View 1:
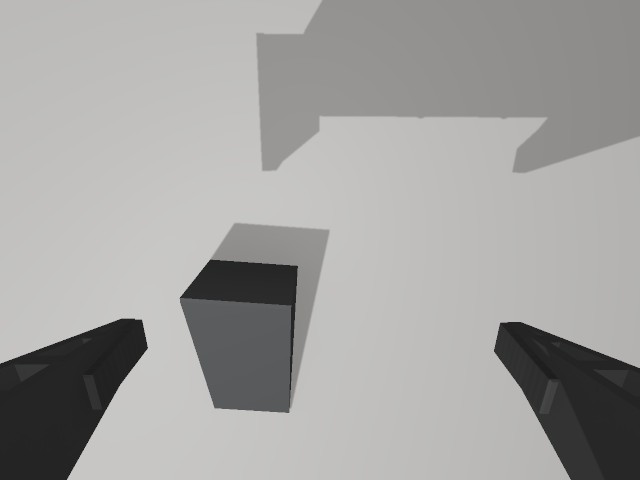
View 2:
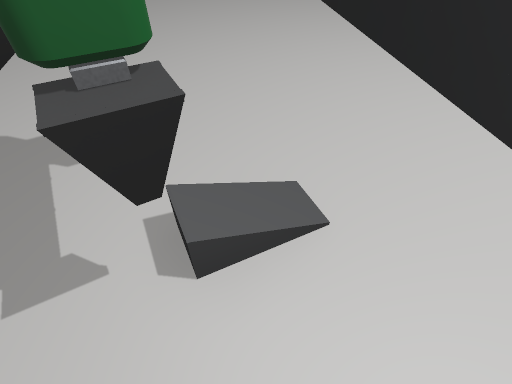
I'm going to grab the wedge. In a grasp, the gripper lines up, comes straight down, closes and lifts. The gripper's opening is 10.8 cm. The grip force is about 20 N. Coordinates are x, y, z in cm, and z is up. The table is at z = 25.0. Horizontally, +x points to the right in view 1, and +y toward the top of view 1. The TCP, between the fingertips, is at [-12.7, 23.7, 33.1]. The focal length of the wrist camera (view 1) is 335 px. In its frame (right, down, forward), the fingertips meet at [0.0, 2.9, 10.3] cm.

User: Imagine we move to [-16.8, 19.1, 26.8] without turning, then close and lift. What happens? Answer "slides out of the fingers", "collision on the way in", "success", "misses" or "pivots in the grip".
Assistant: success

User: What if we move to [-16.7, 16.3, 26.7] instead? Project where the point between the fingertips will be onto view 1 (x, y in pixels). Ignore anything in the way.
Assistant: [251, 376]

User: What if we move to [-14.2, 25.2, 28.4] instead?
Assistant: [286, 238]

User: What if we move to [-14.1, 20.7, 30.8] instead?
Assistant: [286, 363]

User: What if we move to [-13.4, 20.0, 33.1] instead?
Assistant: [301, 424]

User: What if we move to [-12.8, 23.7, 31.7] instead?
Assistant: [317, 309]

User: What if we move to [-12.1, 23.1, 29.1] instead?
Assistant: [335, 289]

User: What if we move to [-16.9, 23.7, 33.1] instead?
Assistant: [186, 334]

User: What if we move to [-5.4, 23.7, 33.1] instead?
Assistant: [560, 336]
